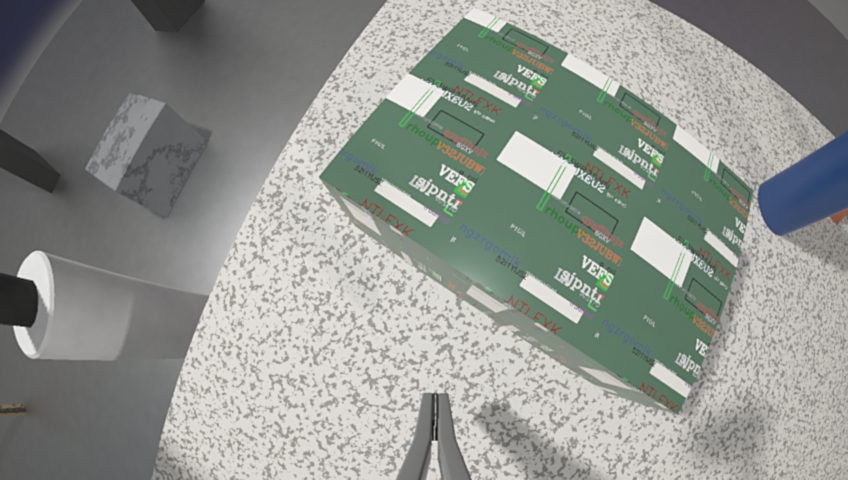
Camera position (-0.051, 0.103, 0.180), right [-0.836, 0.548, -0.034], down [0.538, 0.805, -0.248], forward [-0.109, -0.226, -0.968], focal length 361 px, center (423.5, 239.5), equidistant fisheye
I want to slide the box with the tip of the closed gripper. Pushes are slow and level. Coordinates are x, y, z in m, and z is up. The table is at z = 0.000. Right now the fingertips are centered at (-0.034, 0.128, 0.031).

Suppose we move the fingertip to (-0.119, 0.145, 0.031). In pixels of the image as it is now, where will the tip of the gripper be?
(616, 317)

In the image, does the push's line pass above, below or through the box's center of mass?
Below it

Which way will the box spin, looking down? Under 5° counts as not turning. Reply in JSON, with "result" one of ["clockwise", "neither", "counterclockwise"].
{"result": "counterclockwise"}

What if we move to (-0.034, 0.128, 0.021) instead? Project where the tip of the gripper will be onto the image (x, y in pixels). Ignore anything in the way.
(435, 399)
